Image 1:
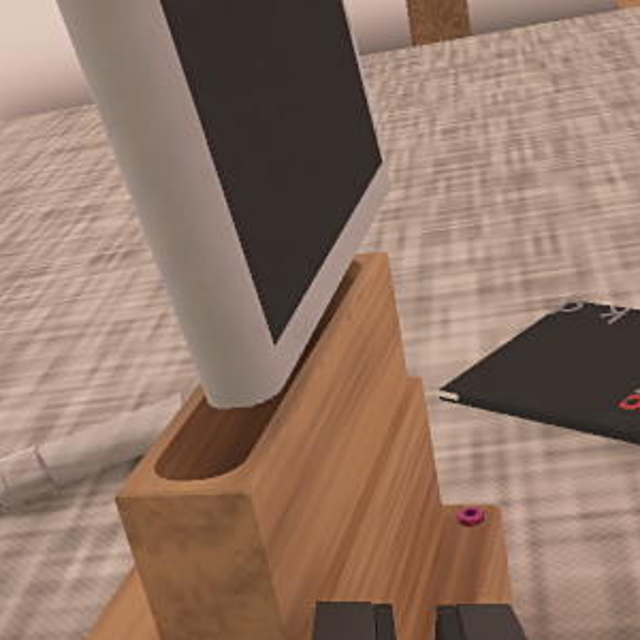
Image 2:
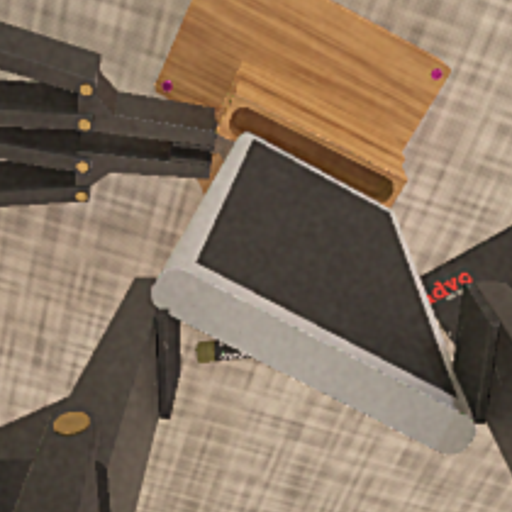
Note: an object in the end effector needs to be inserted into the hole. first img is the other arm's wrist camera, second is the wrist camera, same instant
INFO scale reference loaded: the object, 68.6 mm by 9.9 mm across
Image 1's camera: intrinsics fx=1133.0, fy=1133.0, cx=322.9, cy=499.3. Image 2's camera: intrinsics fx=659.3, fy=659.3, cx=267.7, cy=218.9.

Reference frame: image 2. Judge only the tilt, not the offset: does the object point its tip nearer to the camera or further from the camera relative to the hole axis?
further
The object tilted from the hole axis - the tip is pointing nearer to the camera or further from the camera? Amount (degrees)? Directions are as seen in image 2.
6° further
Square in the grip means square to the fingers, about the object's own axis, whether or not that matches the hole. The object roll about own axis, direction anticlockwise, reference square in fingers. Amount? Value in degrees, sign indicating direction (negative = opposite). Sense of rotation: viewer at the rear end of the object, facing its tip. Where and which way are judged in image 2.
-27
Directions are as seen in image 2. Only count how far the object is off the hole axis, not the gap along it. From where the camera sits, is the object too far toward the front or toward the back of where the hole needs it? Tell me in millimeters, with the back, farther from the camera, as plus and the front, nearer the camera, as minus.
+7.8 mm
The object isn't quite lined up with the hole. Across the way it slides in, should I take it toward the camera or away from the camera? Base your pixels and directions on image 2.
toward
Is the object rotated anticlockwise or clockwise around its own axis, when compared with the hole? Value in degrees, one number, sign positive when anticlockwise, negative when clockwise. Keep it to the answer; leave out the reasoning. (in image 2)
-1
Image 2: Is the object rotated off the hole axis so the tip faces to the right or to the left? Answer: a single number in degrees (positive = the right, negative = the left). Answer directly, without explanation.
1
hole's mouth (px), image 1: (273, 351)
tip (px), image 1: (312, 279)
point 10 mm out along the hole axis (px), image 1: (258, 285)
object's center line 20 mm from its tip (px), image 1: (271, 141)
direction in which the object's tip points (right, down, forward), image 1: [0.27, 0.80, 0.54]
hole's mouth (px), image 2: (312, 156)
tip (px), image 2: (315, 183)
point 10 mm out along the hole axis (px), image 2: (313, 165)
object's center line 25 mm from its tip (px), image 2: (315, 201)
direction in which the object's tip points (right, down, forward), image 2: [0.07, -0.31, 0.95]
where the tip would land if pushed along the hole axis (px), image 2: (315, 175)
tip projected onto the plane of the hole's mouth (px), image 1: (324, 335)
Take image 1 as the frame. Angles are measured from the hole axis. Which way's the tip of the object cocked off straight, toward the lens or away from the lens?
Away
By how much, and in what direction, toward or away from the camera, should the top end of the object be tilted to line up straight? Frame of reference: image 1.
2° away from the camera
